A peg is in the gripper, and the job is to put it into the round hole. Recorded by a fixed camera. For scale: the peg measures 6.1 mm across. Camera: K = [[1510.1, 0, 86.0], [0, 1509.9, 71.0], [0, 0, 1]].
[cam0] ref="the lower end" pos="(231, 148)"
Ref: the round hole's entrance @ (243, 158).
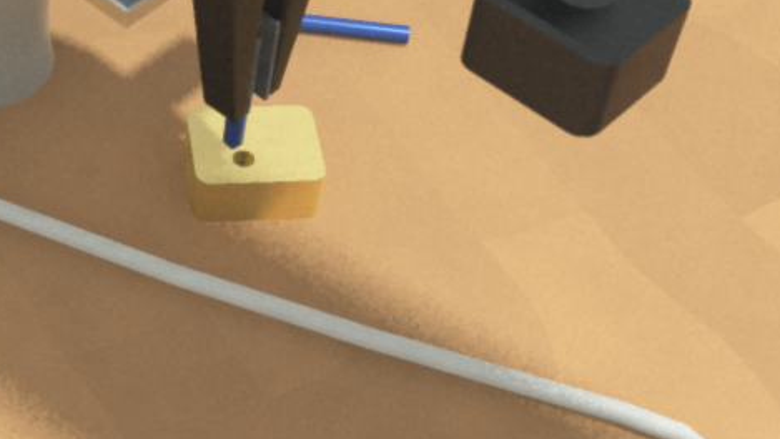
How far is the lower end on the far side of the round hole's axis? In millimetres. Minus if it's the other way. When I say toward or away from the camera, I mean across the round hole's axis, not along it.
-4
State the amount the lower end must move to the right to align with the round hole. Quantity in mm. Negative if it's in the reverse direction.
4
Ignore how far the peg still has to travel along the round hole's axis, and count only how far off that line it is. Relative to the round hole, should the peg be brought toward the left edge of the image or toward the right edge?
It should be brought toward the right edge.
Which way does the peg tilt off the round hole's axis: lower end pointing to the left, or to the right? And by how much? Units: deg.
0°
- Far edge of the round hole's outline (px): (244, 150)
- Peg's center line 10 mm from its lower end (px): (235, 124)
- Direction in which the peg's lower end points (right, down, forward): [-0.02, 0.70, 0.72]
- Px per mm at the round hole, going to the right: 3.4
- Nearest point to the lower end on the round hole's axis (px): (246, 140)
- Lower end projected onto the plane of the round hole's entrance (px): (229, 166)
